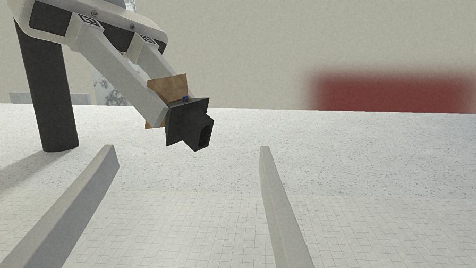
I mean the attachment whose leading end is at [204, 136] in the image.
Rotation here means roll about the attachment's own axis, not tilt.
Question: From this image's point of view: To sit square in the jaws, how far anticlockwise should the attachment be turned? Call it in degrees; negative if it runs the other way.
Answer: -20
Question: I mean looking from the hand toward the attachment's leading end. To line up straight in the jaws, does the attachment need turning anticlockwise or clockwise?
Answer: Anticlockwise
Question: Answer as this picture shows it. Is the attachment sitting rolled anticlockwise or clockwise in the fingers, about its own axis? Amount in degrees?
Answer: Anticlockwise, 20°
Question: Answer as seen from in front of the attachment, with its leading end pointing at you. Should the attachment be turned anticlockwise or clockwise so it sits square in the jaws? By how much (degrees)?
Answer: Clockwise, 20°
